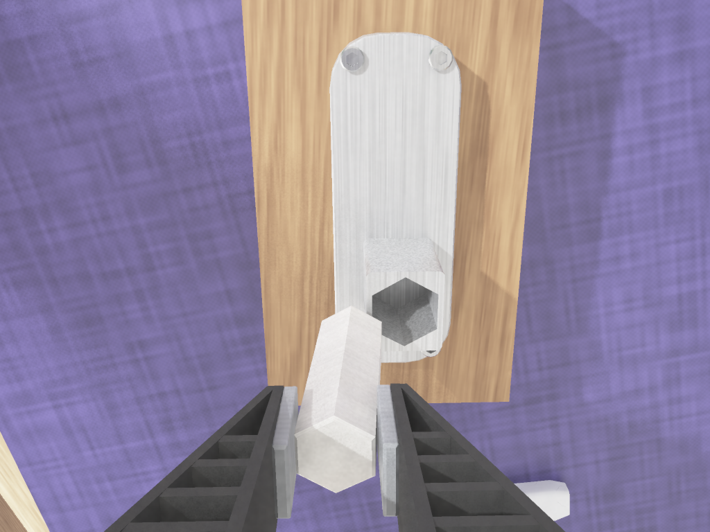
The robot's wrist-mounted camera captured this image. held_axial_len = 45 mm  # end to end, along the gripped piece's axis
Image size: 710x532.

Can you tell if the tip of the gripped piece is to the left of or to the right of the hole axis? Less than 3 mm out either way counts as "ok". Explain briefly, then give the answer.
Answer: Leading end at (352, 335), hole at (404, 312)
Gap along the axis ≈ 2.8 mm
Pushed straight in, it lands at (351, 329)
Its miss has a component of 54.6 px left
Scale that way ≈ 4.27 px/mm
Offset = 54.6 / 4.27 = 12.8 mm
Answer: left
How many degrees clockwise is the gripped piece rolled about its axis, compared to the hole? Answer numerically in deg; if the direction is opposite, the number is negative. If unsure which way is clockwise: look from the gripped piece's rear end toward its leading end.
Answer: 0
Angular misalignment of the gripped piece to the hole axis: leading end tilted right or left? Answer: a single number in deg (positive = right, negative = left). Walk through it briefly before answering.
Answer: Leading end at (352, 335)
30 mm back along its center line: (341, 408)
If it were straight, that would be at (353, 408)
The difference has a component of 11.9 px left
At about 5.3 px/mm, that's 11.9 / 5.3 = 2.2 mm
Its rear end leans asin(2.2 / 30) = 4° that way, so its leading end points right
Answer: 4
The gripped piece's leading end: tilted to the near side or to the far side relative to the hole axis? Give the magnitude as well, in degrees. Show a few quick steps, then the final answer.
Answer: If it were straight, the gripped piece would be seen about 27° from end-on
It's seen about 27° from end-on
Its rear end leans 27 - 27 = 0°
Answer: 0 degrees
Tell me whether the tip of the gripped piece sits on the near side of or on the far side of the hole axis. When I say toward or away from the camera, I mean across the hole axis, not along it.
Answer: far side
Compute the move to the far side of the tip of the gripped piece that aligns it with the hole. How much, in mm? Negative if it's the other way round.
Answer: -3.1
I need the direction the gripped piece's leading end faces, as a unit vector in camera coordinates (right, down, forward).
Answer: [0.06, -0.36, 0.93]
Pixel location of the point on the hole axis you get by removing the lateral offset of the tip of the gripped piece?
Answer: (406, 317)
